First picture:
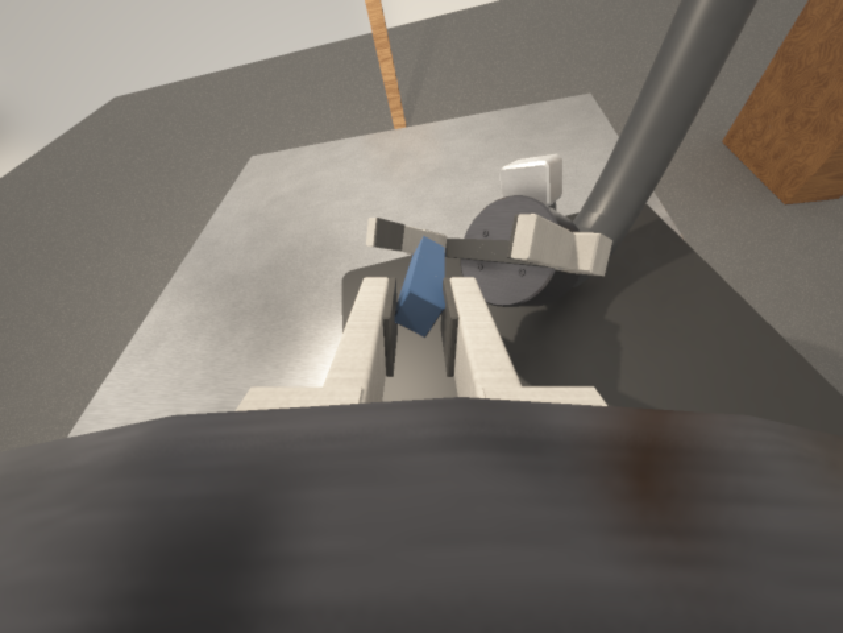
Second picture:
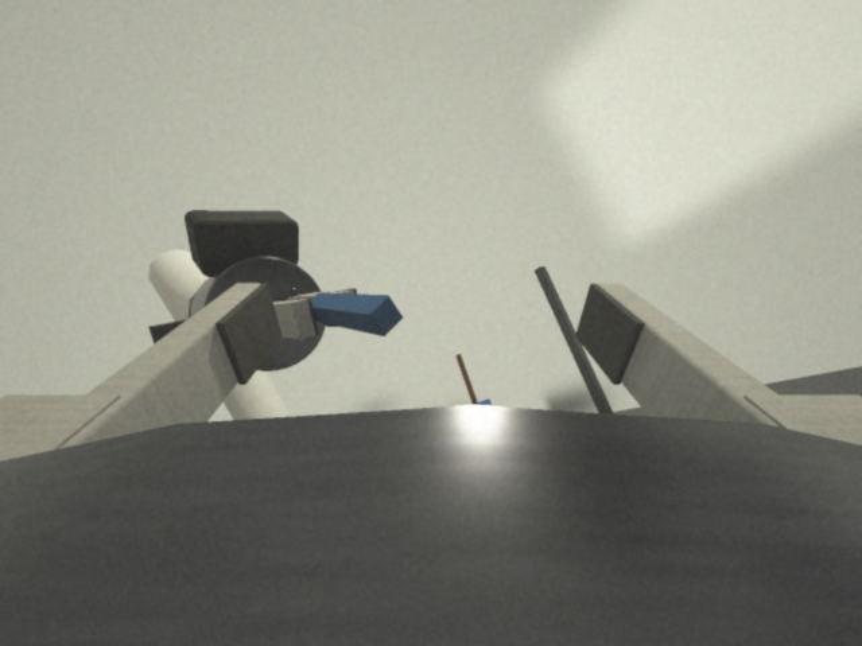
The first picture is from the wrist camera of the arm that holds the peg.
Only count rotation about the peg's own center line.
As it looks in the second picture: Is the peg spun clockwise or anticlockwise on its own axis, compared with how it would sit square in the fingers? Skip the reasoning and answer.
Anticlockwise
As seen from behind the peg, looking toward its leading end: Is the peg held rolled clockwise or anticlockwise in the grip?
Clockwise
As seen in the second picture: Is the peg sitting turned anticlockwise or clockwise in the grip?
Anticlockwise
